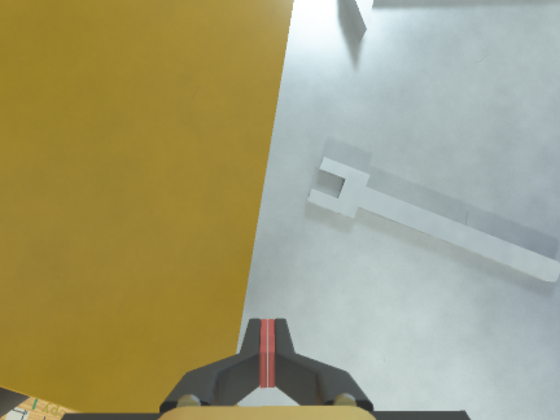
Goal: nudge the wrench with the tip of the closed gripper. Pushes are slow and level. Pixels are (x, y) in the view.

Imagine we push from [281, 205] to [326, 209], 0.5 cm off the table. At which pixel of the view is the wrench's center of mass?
[423, 221]

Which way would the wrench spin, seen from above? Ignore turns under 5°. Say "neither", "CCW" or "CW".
neither
